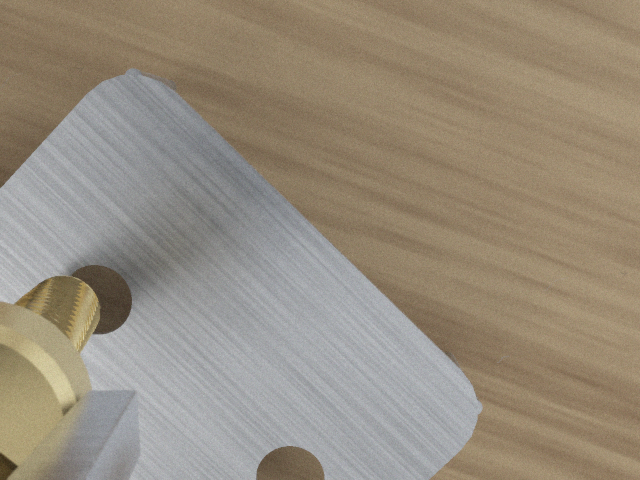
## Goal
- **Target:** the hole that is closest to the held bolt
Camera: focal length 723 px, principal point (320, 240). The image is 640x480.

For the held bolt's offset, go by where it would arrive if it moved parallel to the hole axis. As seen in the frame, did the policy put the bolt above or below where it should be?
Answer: Below

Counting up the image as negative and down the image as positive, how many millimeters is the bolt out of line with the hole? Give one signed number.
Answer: +0.7 mm

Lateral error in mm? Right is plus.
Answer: -6.4 mm

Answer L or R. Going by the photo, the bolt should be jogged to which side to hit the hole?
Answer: R

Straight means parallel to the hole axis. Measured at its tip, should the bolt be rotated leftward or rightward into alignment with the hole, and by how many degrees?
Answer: Rightward, 8°

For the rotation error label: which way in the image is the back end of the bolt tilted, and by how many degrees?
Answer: Right, 8°
